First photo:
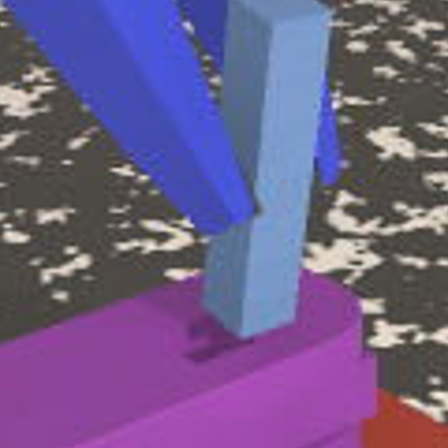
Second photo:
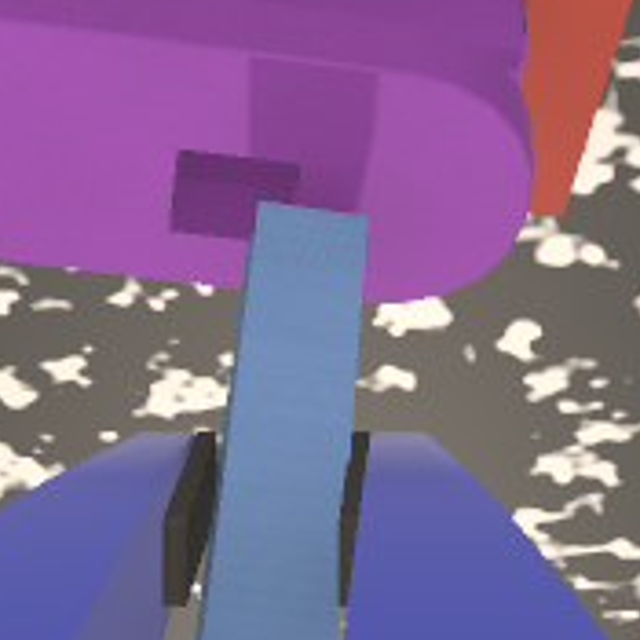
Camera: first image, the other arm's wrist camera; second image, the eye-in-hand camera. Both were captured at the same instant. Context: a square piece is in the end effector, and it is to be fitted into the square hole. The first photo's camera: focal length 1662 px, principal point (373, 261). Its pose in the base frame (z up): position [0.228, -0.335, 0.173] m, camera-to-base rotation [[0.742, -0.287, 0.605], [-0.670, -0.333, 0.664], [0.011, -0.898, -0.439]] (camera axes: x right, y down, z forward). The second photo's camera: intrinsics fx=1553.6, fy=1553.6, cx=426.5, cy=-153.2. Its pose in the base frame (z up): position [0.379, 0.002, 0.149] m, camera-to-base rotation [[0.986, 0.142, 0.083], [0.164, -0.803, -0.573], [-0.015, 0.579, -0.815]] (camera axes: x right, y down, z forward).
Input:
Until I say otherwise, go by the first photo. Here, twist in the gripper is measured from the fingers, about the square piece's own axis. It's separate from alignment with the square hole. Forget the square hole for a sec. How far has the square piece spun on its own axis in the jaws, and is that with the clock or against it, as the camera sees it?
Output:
12 degrees with the clock
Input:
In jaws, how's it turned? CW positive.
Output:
+12°
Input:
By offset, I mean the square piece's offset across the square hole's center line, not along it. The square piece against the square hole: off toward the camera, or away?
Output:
away
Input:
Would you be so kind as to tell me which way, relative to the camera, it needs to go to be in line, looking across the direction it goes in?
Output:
Toward the camera
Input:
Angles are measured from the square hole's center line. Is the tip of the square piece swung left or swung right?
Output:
It's swung left.
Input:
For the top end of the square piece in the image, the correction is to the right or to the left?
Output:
left
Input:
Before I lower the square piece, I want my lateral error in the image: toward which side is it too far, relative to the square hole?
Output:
The right.
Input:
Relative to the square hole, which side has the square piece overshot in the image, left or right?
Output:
Right
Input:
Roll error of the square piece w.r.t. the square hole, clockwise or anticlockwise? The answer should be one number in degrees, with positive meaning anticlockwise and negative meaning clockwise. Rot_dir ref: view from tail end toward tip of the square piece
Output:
-3
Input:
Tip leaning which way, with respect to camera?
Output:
Away from the camera.
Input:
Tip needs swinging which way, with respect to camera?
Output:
Toward the camera.
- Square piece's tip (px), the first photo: (248, 313)
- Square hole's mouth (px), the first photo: (205, 338)
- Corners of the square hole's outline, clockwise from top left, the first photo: (151, 336), (212, 313), (258, 340), (197, 365)
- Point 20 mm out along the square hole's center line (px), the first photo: (201, 234)
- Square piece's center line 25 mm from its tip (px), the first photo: (260, 191)
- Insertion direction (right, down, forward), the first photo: [-0.01, 0.90, 0.44]
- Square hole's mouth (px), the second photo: (233, 198)
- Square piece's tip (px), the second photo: (305, 236)
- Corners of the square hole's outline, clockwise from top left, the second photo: (177, 148), (301, 164), (287, 245), (168, 231)
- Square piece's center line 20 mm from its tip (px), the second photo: (287, 415)
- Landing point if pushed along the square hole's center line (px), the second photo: (307, 217)
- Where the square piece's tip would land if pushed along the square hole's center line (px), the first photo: (248, 326)
